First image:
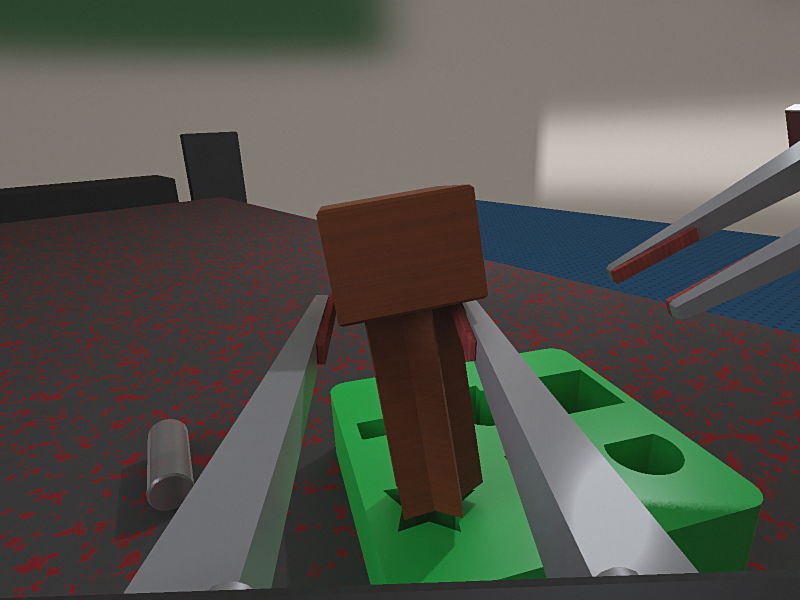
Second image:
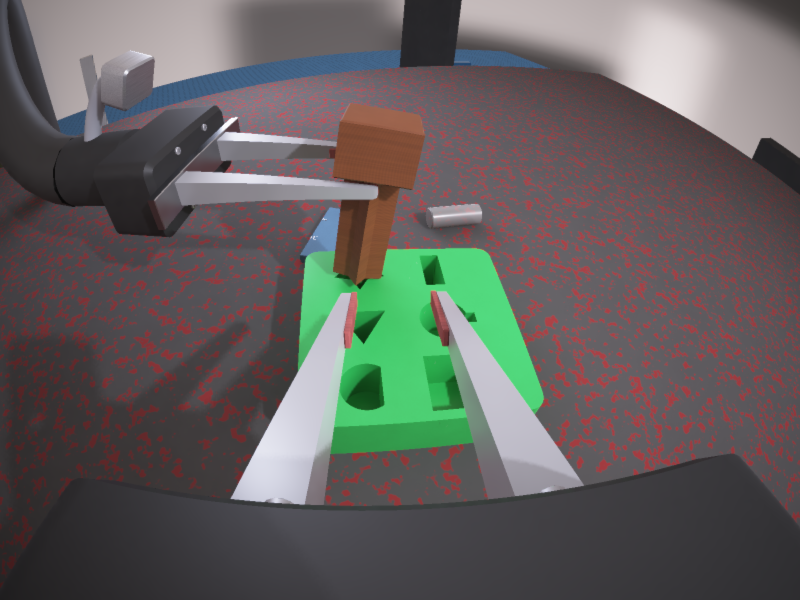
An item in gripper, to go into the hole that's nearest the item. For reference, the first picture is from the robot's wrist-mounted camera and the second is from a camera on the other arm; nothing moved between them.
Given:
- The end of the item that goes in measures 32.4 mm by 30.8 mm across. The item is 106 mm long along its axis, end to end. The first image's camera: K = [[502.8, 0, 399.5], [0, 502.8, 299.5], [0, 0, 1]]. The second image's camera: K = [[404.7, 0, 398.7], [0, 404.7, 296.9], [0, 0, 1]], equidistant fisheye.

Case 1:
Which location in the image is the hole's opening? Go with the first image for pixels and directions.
(428, 501)
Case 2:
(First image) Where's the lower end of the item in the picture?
(437, 495)
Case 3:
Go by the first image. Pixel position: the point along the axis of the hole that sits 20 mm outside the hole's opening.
(427, 454)
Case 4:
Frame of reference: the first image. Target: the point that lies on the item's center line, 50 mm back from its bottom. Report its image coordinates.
(415, 365)
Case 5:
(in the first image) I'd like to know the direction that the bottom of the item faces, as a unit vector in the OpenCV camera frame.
[0.17, 0.96, 0.23]
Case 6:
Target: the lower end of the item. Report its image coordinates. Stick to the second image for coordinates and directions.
(357, 271)
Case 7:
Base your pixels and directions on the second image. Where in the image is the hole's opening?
(358, 271)
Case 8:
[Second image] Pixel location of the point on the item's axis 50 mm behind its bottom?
(368, 205)
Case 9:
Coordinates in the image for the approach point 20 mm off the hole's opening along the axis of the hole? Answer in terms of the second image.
(358, 248)
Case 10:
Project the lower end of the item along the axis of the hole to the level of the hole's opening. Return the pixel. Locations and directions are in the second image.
(357, 274)
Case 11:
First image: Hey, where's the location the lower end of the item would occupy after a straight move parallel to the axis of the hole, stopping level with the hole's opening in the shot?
(437, 501)
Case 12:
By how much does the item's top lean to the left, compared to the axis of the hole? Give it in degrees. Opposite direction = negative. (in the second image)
-8
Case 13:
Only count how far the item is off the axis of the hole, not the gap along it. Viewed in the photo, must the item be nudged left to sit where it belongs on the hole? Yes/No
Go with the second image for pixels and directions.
No
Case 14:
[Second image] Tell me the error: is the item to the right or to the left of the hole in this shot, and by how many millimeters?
To the left, 1.0 millimeters
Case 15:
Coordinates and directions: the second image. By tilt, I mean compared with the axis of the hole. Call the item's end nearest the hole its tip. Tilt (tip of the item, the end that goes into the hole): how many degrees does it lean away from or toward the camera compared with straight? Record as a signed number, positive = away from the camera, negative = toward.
-6°
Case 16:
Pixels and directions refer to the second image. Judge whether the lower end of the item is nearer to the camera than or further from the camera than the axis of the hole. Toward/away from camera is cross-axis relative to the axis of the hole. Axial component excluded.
Nearer
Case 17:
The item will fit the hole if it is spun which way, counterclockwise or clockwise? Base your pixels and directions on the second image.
counterclockwise
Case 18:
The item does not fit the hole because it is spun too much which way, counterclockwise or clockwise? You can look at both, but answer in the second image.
clockwise
